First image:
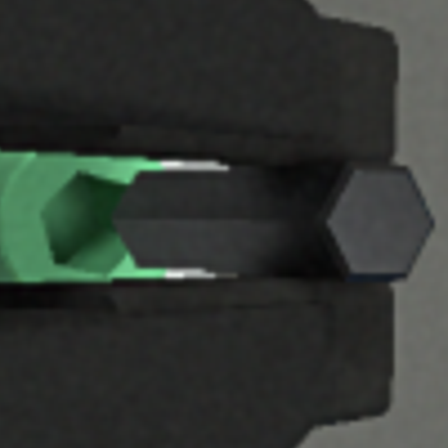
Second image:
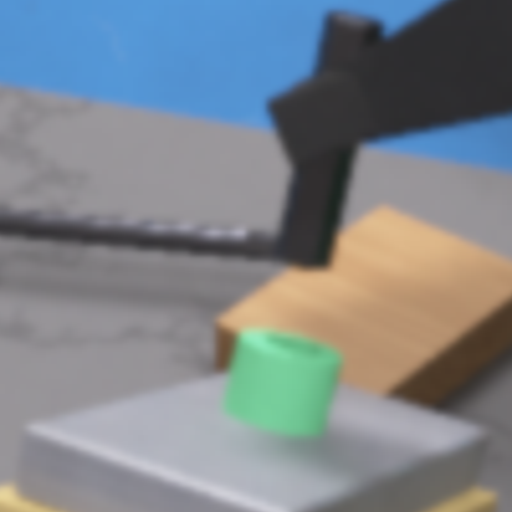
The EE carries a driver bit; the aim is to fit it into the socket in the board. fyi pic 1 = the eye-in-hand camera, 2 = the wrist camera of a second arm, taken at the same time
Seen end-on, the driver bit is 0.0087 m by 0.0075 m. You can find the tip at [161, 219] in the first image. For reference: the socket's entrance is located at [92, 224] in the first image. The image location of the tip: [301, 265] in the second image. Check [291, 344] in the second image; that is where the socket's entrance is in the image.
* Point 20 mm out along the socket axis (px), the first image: [186, 244]
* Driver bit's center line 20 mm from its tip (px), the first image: [273, 220]
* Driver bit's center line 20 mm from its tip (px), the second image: [331, 127]
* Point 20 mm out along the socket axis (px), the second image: [325, 210]
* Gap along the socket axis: 12 mm
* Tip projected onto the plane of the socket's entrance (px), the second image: [282, 343]
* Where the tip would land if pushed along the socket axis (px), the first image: [107, 209]
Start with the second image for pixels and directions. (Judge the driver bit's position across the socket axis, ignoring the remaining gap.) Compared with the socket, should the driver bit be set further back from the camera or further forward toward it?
Further back
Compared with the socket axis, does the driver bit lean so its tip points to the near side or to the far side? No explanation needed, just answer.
Far side
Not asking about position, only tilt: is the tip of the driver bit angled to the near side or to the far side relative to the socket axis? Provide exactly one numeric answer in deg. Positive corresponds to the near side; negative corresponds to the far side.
-4
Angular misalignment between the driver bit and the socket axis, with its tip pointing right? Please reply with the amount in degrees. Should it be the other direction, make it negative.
1
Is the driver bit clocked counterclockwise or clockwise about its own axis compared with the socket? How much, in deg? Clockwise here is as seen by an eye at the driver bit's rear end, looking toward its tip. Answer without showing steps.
Counterclockwise, 13°
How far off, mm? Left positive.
1 mm
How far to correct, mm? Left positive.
-1 mm
